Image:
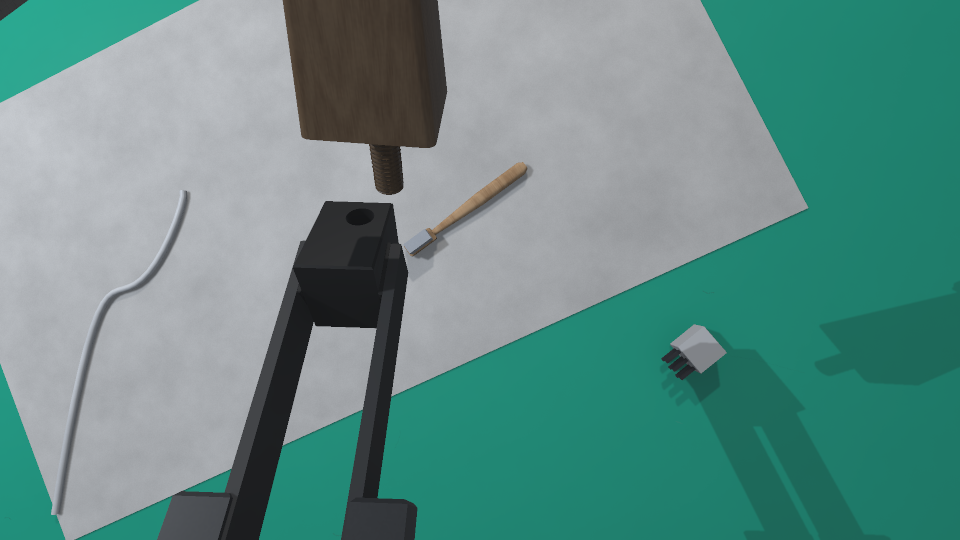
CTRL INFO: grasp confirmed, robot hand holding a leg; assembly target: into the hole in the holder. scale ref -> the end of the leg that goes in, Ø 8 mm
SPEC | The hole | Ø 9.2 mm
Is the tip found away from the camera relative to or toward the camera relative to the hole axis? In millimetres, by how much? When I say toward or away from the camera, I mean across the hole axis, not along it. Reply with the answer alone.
13.3 mm toward
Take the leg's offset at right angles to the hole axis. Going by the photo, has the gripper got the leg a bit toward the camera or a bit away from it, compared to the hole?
A bit toward the camera, 13.3 mm.
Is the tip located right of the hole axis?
yes
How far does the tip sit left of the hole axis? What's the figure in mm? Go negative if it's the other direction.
-10.2
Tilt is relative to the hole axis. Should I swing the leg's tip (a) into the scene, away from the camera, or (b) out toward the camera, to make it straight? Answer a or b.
b
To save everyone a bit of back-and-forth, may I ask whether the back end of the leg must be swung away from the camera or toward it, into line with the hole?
Away
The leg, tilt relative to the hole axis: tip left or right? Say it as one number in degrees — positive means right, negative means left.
-1
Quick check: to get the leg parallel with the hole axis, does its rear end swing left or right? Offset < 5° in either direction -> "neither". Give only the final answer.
neither
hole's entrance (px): (360, 216)
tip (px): (389, 186)
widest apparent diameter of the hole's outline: 29 px
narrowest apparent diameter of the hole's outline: 17 px
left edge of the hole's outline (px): (345, 218)
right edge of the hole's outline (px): (374, 214)
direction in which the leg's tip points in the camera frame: [-0.06, 0.68, 0.74]
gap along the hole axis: 18.2 mm
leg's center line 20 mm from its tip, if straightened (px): (379, 118)
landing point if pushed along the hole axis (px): (397, 237)
